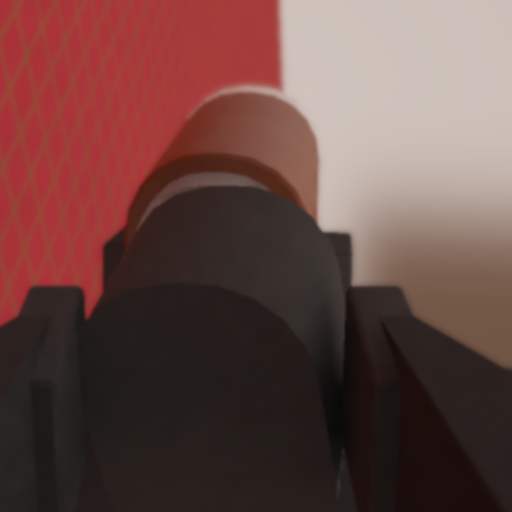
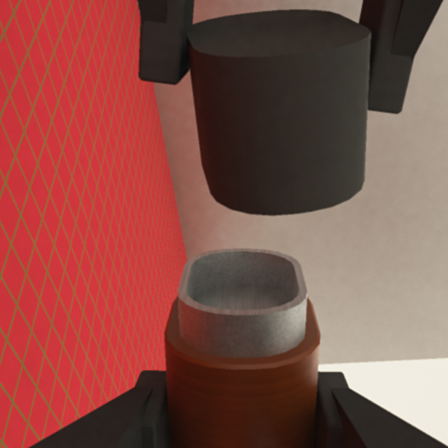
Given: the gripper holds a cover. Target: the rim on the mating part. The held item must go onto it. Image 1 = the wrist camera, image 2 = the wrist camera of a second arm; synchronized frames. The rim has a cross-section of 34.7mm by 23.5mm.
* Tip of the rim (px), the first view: [210, 297]
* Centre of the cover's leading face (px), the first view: [242, 318]
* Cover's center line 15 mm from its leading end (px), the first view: [220, 386]
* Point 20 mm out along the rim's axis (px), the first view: [192, 351]
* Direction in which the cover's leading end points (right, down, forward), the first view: [0.22, -0.43, 0.88]
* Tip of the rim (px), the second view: [242, 277]
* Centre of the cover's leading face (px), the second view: [278, 170]
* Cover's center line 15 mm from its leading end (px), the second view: [274, 86]
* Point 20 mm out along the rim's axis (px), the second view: [243, 171]
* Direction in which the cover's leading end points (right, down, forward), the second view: [0.08, 0.82, 0.57]
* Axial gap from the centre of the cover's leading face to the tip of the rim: 19.4 mm
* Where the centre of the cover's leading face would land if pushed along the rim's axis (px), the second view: [275, 268]
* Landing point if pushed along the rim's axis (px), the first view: [254, 269]
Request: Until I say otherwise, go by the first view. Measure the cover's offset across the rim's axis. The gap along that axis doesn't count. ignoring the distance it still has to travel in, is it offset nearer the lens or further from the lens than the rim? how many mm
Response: nearer the lens, 6.3 mm
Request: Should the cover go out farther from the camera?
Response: Yes
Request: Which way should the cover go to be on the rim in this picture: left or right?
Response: left
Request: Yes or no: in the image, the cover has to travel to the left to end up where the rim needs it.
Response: Yes
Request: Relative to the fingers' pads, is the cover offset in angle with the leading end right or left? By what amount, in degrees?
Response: Right, 11°
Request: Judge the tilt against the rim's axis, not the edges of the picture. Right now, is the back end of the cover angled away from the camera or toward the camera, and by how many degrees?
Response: Away from the camera, 12 degrees
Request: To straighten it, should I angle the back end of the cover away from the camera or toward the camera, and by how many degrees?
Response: Toward the camera, 12 degrees
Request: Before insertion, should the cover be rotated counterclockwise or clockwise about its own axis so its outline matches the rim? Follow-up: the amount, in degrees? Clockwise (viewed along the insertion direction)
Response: Clockwise, 9°
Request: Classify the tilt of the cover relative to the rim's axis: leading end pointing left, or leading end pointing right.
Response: Right
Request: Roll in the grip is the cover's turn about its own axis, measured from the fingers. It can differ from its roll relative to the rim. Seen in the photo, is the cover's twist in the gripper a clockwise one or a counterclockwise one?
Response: It's a counterclockwise twist.
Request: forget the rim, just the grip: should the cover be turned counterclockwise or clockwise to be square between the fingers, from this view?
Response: clockwise
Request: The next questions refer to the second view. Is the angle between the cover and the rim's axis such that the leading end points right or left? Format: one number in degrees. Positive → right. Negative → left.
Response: 5
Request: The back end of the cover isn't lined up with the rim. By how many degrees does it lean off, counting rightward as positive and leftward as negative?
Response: -5°
